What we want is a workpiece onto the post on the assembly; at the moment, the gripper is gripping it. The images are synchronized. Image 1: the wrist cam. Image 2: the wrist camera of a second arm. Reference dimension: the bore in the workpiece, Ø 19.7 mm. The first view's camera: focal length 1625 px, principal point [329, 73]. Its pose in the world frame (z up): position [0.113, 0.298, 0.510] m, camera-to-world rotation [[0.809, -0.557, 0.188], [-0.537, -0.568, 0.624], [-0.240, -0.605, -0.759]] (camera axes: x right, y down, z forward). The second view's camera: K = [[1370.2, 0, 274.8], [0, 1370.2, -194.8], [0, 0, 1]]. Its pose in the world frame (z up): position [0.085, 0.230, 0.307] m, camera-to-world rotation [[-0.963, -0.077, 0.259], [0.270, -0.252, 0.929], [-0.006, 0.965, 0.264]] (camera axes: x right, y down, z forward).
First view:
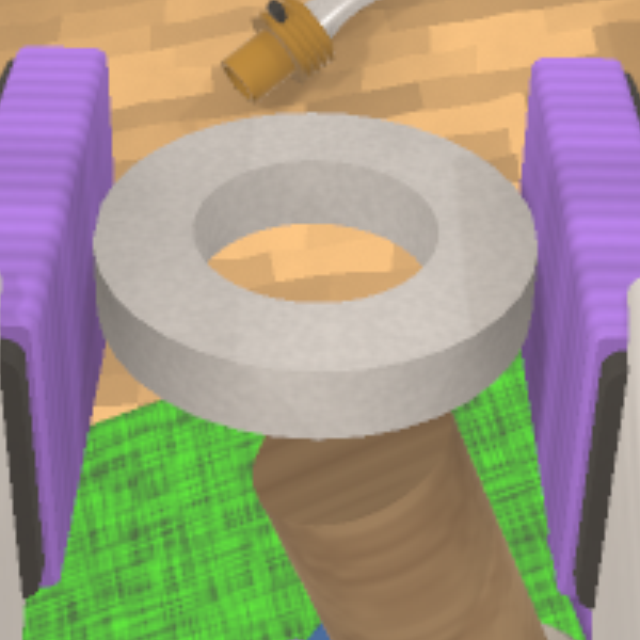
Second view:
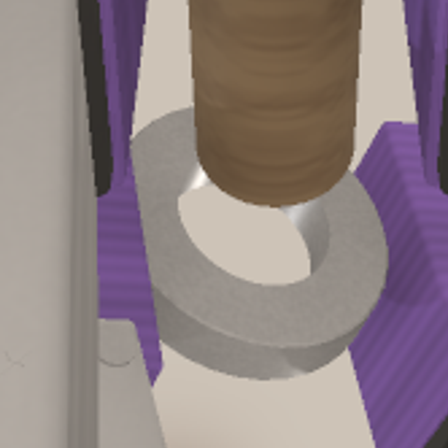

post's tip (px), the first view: [350, 444]
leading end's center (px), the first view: [314, 292]
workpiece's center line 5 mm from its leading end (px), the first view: [315, 242]
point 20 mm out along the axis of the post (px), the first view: [267, 264]
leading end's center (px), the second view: [254, 215]
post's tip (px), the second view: [275, 140]
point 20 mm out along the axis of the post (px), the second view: [275, 244]
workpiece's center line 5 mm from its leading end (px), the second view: [240, 241]
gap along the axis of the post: 15.2 mm
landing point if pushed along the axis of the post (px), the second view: [253, 134]
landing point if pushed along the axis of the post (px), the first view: [375, 427]

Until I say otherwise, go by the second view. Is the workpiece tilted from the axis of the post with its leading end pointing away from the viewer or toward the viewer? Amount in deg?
5.0° away

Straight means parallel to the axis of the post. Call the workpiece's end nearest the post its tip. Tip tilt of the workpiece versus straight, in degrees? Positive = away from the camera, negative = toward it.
+5.0°

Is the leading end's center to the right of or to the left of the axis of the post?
left

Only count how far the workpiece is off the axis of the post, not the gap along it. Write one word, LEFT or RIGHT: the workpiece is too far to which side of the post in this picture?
LEFT

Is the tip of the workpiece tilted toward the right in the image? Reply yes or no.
yes

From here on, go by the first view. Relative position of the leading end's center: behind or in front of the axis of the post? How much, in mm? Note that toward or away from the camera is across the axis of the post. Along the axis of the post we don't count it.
0.7 mm behind

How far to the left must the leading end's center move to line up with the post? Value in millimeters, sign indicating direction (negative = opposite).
2.5

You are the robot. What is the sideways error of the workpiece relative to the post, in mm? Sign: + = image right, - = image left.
+2.5 mm
